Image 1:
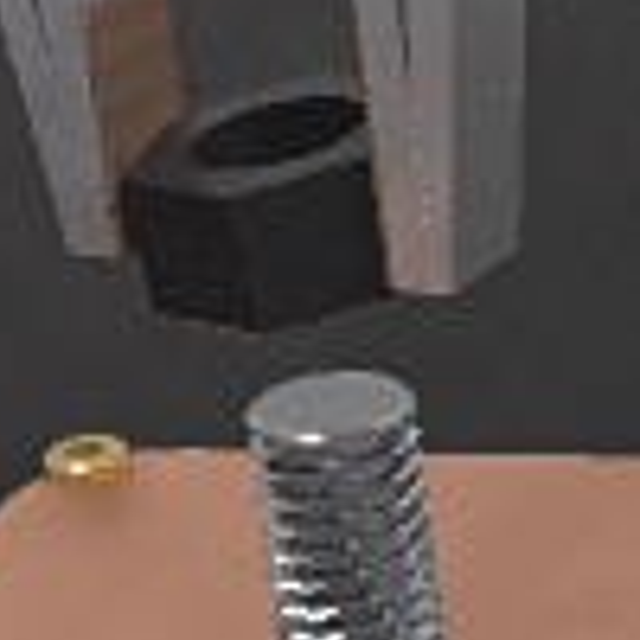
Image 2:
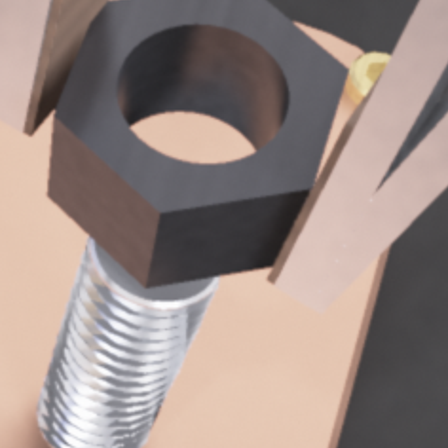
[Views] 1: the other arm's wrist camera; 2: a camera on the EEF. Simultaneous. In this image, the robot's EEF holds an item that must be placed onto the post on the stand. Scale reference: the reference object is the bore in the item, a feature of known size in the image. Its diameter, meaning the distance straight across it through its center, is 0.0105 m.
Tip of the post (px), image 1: [329, 402]
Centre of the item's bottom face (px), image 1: [311, 270]
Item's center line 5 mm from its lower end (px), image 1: [290, 189]
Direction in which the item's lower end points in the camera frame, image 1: [0.25, 0.94, 0.22]
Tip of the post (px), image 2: [158, 247]
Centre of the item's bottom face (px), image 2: [184, 176]
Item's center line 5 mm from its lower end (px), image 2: [195, 128]
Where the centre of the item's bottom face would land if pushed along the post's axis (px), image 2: [157, 247]
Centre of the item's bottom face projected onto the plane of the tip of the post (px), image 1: [329, 402]

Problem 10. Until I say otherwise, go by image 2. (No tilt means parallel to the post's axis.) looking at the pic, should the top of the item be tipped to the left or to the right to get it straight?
right

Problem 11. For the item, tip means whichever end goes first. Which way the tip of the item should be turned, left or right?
It should be turned to the left.

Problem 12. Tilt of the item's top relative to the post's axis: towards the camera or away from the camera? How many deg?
3° towards

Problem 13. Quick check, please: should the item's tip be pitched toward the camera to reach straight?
Yes
